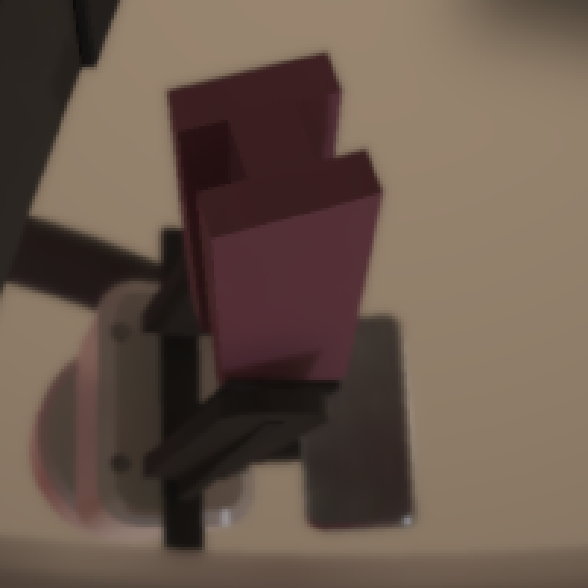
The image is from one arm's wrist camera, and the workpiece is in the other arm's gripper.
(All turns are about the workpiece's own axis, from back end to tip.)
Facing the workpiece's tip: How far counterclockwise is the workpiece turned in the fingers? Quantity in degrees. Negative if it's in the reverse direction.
15

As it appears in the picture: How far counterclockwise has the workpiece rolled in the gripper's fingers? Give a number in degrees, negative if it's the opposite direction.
15

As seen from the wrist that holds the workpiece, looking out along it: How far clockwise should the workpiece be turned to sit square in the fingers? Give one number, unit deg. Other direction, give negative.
-15
